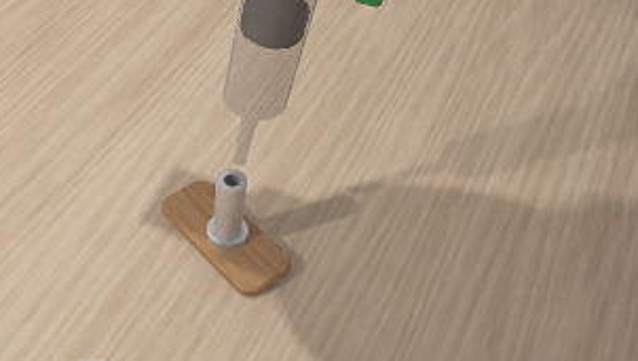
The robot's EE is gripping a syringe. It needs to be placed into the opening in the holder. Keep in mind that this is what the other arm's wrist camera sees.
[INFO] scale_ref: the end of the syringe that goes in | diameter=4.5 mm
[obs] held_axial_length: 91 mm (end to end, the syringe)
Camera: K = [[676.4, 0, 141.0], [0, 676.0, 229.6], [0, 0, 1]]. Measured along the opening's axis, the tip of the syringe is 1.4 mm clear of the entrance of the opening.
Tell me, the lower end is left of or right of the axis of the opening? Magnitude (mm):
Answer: 1.6 mm right

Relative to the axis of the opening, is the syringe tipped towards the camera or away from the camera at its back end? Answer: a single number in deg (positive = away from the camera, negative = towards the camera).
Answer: -1

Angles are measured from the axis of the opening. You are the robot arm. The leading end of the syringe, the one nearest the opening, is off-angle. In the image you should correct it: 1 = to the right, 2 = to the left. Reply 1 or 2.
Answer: 1

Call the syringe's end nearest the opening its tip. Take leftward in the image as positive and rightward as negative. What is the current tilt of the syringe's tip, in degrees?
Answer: 5°

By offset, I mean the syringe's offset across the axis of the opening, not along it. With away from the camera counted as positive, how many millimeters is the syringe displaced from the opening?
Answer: 6.4 mm
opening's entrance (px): (231, 180)
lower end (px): (239, 161)
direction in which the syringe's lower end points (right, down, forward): [-0.05, 0.60, 0.79]
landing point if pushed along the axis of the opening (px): (238, 164)
